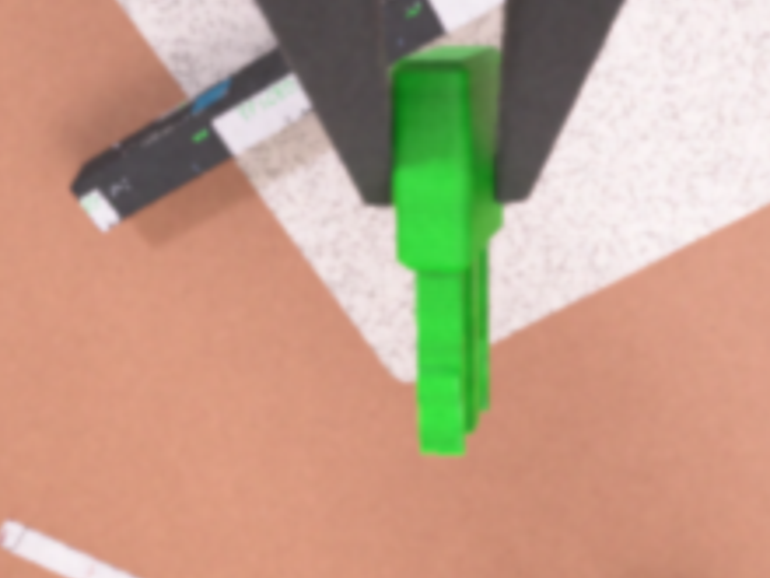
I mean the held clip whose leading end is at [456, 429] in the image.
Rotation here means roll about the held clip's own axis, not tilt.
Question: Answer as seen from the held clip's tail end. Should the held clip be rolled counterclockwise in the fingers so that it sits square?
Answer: Yes
